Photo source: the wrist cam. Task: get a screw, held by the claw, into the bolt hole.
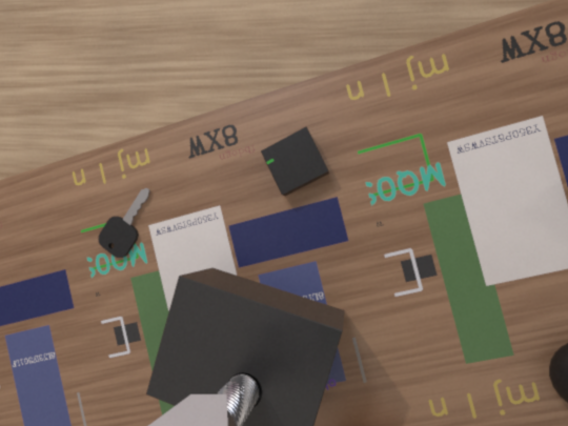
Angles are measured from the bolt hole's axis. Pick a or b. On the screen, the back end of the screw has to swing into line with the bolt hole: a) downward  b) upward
a
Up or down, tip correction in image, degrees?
Up 2°
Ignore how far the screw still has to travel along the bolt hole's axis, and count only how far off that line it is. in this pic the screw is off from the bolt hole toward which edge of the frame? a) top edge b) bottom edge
a
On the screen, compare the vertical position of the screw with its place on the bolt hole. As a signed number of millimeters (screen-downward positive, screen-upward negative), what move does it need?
+1.0 mm
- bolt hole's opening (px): (244, 391)
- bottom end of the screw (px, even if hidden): (242, 391)
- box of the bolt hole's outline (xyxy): [226, 372, 262, 409]
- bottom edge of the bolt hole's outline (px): (244, 409)
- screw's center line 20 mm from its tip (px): (230, 407)
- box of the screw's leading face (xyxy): [227, 375, 257, 407]
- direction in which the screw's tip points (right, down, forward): [0.19, 0.03, 0.98]
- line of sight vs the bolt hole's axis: 25°
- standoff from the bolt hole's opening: 2.8 mm
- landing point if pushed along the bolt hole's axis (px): (244, 388)
